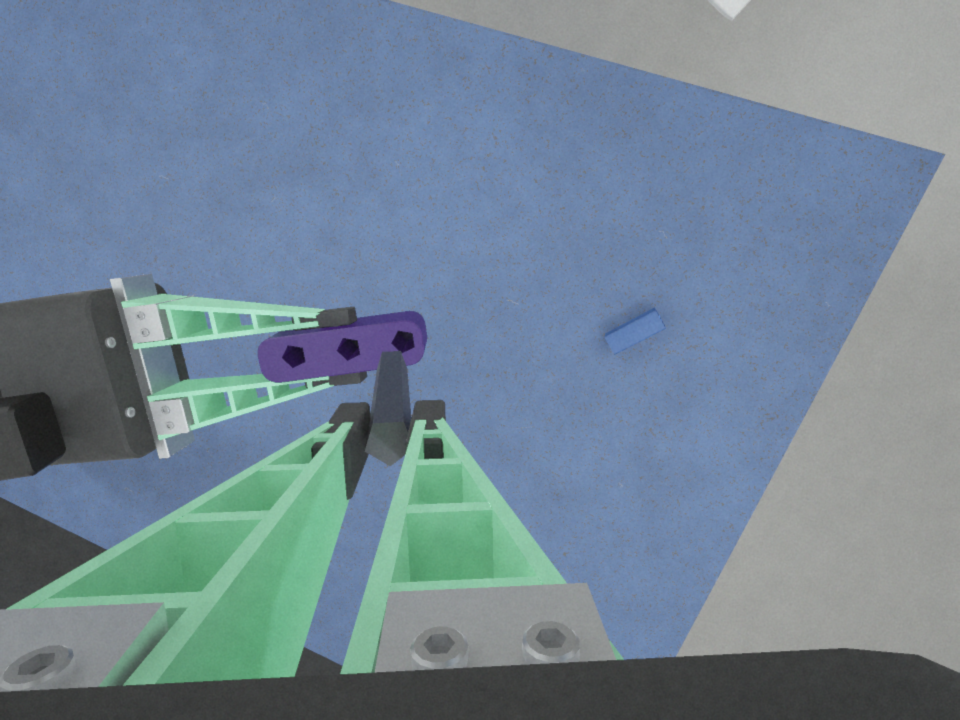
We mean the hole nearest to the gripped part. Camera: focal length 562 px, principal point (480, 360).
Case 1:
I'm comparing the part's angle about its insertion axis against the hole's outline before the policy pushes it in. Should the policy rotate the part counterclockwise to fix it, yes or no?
No.

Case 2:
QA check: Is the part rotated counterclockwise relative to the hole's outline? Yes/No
Yes

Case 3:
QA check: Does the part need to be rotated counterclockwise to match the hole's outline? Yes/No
No

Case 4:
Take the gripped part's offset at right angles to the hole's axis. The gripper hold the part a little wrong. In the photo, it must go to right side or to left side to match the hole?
Left side

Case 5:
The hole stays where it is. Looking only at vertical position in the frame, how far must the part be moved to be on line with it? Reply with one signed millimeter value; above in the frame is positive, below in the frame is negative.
-4.0 mm

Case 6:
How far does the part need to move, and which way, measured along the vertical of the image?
4.0 mm toward the bottom

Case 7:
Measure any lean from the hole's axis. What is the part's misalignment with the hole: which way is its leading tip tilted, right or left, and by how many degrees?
Left, 6 degrees
